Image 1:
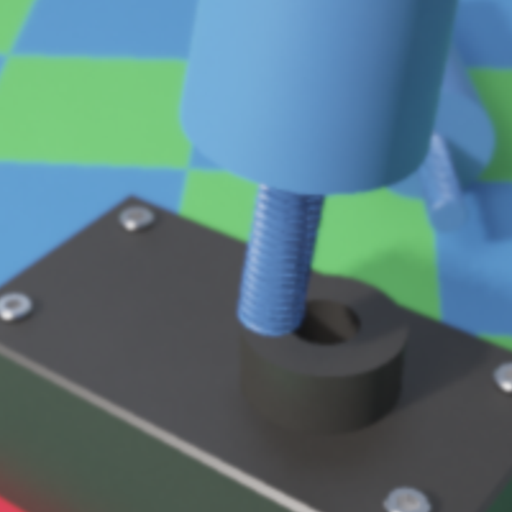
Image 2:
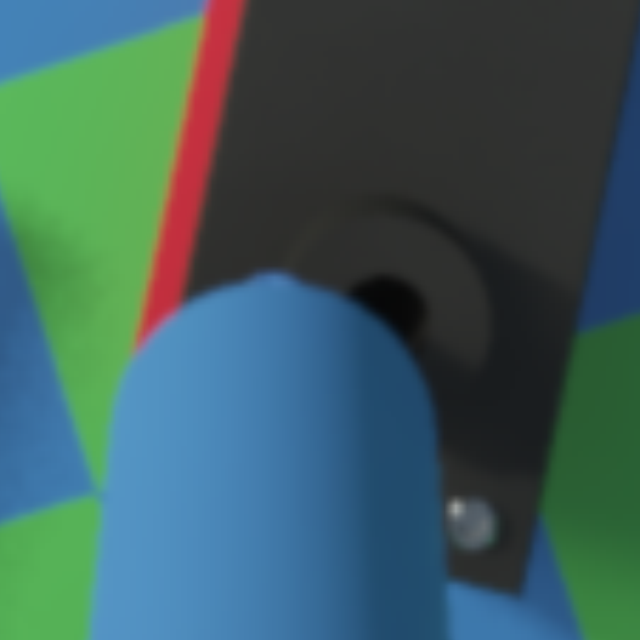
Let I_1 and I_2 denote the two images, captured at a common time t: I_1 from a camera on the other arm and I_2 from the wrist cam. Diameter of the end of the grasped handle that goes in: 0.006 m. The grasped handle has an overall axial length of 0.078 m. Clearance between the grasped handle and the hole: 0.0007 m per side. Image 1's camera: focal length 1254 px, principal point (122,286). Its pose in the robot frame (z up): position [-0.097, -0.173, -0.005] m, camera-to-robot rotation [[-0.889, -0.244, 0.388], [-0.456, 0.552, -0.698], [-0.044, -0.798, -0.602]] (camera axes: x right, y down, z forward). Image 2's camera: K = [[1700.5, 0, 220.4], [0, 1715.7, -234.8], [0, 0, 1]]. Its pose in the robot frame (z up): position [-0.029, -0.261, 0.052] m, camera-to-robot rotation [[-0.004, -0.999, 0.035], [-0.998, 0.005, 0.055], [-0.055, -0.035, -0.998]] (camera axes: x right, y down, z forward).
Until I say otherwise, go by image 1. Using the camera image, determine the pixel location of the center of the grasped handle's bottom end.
(269,315)
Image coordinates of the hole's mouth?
(323,321)
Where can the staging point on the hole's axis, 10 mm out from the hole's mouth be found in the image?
(328,238)
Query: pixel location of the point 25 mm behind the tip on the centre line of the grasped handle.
(313,76)
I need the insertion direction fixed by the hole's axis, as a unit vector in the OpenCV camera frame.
[0.04, 0.80, 0.60]
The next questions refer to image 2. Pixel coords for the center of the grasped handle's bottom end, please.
(274,310)
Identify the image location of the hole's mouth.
(384,321)
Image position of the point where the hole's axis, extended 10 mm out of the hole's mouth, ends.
(390,362)
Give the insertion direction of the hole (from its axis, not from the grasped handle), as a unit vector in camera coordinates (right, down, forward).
[0.05, 0.03, 1.00]
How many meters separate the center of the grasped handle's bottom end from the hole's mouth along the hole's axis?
0.0061 m
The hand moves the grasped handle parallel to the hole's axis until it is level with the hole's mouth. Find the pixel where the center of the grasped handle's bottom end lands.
(275,288)
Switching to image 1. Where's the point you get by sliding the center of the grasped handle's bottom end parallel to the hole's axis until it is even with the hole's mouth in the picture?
(267,366)
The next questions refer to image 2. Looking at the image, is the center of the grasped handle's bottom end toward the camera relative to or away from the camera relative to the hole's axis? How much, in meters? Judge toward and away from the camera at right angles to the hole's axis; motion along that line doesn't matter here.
Toward, 0.0027 m
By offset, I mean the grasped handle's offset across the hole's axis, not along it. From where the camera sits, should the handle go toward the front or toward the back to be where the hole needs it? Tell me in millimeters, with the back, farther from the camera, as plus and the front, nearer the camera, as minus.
+2.7 mm
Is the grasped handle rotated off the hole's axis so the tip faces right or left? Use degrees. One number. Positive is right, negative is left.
-1
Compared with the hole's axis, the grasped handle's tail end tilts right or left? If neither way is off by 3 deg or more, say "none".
none
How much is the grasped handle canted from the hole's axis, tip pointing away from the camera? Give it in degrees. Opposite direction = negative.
-7
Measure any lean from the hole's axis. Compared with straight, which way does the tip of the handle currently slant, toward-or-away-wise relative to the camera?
Toward the camera
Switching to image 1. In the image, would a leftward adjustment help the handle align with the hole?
No
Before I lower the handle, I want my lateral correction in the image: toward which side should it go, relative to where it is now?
The right.
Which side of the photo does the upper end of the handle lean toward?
The right.
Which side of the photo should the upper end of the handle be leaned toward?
The left.
